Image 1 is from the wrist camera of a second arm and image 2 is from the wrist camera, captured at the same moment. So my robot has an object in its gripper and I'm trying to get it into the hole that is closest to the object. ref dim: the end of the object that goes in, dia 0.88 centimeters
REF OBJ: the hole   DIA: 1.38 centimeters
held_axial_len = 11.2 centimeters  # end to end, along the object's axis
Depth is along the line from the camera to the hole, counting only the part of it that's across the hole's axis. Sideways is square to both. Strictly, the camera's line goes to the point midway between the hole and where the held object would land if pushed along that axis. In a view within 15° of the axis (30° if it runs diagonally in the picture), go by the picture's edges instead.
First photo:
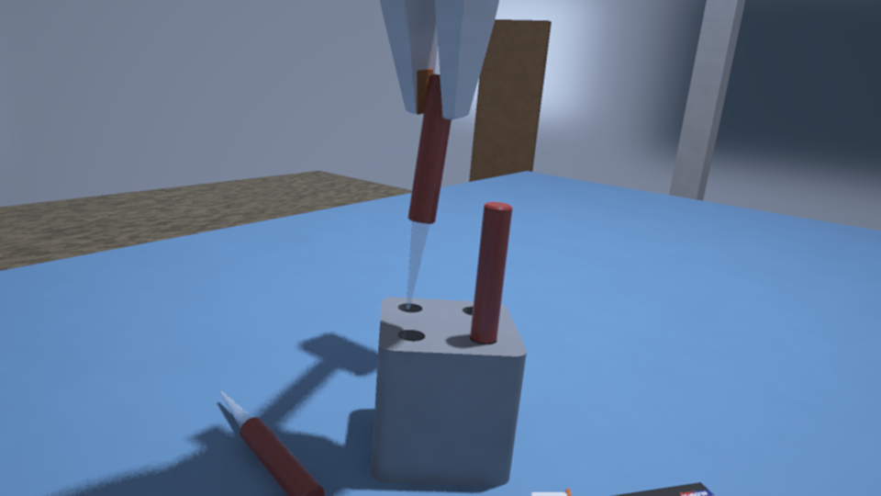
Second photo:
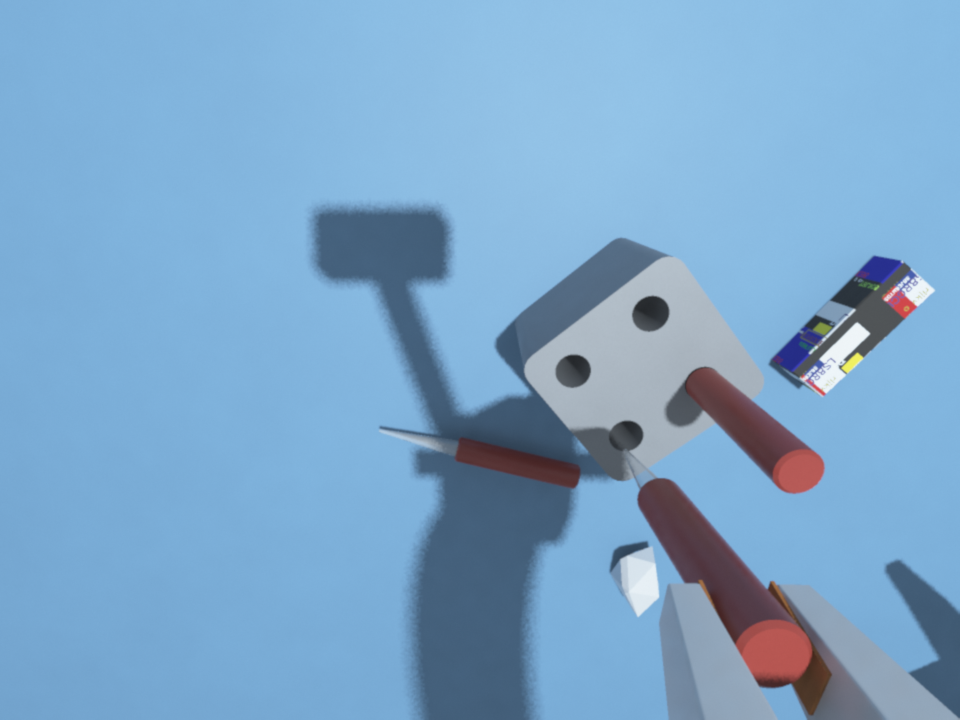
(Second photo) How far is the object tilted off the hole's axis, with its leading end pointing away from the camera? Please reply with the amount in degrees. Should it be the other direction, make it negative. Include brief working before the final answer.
If it were straight, the object would be seen about 31° from end-on
It's seen about 23° from end-on
Its rear end leans 31 - 23 = 8° nearer to the camera, so its leading end points further from the camera
So: 8
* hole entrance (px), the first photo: (411, 335)
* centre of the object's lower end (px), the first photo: (407, 308)
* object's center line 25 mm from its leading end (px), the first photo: (415, 259)
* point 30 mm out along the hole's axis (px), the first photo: (415, 277)
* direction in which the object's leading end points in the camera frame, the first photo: [-0.16, 0.98, 0.14]
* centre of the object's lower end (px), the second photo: (625, 451)
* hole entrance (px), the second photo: (626, 436)
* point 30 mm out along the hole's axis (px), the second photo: (647, 474)
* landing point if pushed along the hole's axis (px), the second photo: (617, 436)
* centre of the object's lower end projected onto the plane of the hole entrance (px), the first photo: (406, 333)
